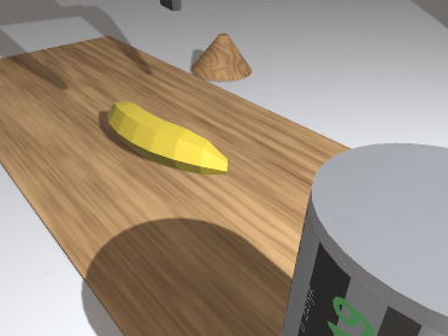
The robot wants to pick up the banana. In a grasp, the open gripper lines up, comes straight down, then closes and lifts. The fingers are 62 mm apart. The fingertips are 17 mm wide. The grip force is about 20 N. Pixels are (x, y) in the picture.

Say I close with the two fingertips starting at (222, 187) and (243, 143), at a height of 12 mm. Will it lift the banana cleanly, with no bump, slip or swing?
No
